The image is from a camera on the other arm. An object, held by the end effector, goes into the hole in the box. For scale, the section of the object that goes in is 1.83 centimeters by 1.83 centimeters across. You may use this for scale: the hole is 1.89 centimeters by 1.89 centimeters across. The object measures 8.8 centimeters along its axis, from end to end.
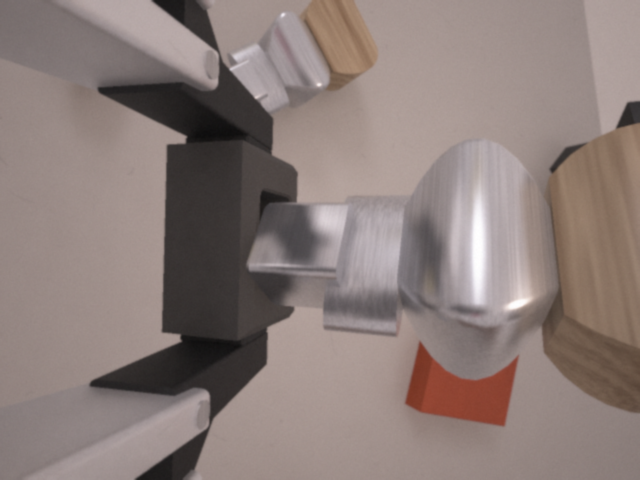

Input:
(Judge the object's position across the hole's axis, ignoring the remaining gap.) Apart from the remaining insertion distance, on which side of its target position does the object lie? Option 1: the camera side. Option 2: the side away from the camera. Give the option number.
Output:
1

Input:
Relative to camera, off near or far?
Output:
Near

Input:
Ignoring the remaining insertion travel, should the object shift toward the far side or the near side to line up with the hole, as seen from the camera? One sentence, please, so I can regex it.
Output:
It should shift toward the far side.

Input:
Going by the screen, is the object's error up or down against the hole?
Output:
The error is down on the screen.

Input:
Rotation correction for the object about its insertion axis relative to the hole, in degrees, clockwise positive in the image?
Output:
-32

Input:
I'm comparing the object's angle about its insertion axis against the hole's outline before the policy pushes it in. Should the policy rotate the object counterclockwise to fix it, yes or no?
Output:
Yes.

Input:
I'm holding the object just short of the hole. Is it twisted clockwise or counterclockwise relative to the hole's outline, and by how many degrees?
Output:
Clockwise, 32 degrees.
